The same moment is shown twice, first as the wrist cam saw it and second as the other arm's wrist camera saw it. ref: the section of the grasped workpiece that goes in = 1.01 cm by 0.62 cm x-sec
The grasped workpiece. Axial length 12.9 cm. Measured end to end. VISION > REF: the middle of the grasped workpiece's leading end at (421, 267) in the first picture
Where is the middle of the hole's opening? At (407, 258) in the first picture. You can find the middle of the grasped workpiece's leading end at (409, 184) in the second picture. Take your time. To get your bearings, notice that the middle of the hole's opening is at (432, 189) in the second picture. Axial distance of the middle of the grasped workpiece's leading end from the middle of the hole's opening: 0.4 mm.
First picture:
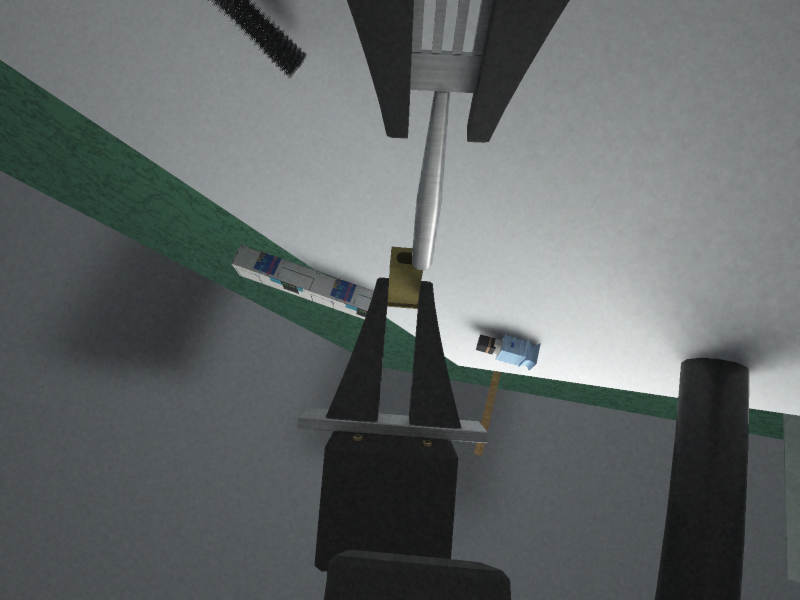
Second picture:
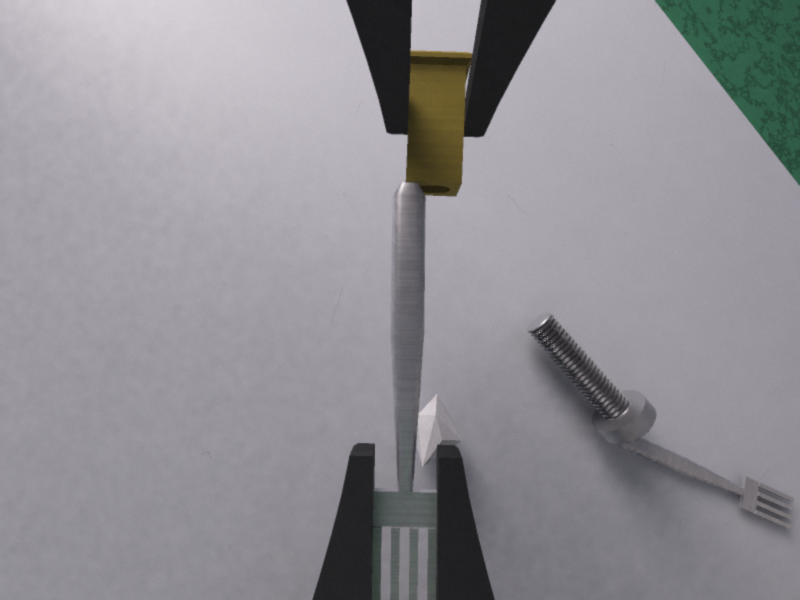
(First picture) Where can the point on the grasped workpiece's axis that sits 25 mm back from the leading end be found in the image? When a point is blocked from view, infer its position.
(425, 235)

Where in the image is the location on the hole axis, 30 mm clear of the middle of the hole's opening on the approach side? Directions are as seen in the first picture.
(411, 217)

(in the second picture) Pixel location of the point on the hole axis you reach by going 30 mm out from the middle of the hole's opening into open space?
(428, 284)

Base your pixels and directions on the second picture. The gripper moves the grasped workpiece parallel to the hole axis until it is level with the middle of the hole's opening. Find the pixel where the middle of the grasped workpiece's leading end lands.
(409, 183)

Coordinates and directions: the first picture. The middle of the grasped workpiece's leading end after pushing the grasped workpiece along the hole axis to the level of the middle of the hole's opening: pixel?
(421, 267)

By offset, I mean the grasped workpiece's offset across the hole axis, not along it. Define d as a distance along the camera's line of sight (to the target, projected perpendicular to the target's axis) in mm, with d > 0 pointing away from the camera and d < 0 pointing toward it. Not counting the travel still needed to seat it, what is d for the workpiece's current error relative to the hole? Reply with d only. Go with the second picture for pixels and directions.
-5.2

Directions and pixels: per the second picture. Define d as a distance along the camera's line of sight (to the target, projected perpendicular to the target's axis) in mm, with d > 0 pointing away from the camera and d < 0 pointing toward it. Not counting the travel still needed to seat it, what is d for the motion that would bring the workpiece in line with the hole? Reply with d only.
5.2

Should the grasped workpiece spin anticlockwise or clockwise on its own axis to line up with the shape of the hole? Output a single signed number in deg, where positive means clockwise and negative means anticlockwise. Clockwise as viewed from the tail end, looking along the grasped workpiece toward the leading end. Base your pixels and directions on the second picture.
0

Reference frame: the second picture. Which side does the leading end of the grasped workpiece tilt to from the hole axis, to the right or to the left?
Left

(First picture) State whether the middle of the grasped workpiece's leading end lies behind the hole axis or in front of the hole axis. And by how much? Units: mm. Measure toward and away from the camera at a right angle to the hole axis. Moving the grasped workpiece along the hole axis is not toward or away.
4.5 mm in front

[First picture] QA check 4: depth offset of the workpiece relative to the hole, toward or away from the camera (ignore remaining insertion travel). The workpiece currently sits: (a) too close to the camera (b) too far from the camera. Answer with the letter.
a

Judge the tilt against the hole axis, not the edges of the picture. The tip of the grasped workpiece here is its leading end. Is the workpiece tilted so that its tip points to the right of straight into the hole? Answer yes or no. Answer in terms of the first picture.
yes

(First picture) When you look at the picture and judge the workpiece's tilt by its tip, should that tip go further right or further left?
The tip should go further left.
